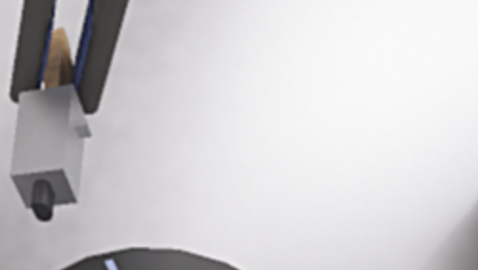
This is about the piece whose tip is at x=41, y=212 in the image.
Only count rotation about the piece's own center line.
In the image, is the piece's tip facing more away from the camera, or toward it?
Toward
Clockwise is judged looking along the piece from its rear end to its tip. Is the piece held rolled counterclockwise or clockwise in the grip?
Clockwise
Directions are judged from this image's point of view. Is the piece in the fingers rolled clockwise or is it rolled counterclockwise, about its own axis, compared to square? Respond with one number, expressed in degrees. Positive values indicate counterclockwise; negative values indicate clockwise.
25
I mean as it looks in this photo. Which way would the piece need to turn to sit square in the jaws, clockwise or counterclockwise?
Clockwise
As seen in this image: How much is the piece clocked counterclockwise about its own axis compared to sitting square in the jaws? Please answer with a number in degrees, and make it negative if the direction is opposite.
25
